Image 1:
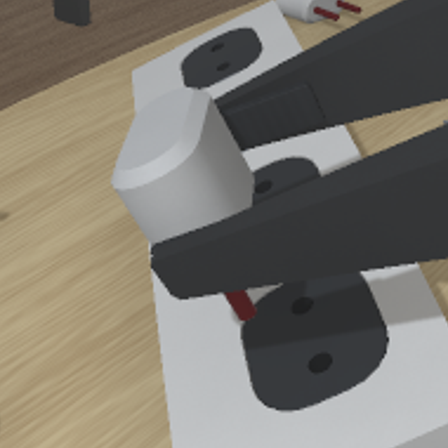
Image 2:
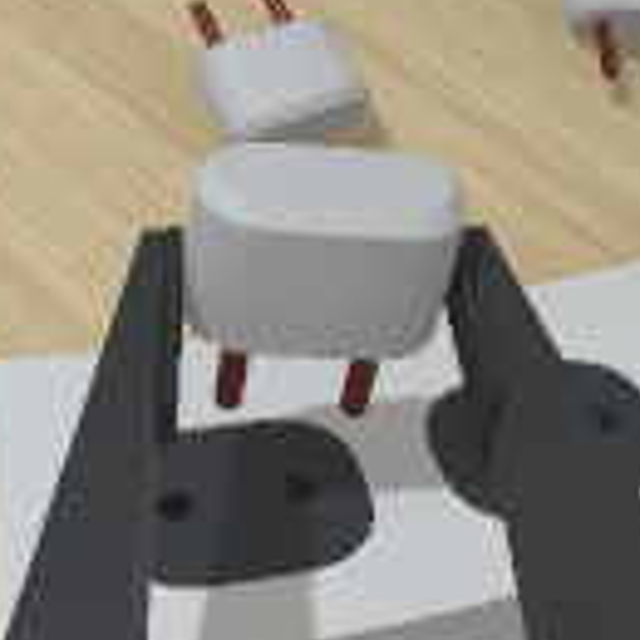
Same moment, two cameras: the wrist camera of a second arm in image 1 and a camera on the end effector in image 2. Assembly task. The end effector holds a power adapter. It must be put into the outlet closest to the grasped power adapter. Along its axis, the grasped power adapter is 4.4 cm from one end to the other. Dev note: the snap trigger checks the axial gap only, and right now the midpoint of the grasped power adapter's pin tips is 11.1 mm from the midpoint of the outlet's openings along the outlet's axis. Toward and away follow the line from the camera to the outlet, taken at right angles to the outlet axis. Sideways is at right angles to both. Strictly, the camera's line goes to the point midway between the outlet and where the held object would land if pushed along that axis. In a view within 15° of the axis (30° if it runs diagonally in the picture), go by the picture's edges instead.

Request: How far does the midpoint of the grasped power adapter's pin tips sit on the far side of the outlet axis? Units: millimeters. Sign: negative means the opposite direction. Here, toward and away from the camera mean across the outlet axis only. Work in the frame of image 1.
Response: +10.7

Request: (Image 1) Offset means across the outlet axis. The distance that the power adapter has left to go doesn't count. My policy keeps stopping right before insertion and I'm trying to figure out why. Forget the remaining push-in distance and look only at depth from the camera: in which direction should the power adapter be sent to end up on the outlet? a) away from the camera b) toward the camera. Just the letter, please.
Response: b

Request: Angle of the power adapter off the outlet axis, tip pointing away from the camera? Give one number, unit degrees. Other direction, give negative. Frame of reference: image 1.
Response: -6

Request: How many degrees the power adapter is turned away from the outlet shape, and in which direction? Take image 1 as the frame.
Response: 12° clockwise

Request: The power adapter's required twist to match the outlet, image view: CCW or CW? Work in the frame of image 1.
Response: CCW

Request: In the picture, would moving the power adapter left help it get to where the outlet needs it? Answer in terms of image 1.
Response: No

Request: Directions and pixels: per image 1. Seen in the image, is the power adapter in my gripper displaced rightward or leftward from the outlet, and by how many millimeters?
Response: Leftward, 5.9 mm
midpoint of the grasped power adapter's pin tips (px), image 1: [251, 287]
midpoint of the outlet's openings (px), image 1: [310, 333]
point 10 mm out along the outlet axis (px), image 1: [293, 303]
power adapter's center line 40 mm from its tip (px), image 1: [165, 141]
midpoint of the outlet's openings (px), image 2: [238, 498]
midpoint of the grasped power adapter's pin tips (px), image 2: [290, 406]
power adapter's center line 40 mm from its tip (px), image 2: [331, 199]
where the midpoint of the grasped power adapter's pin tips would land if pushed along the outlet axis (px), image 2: [287, 452]
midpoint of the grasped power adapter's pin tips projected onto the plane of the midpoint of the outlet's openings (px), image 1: [271, 319]
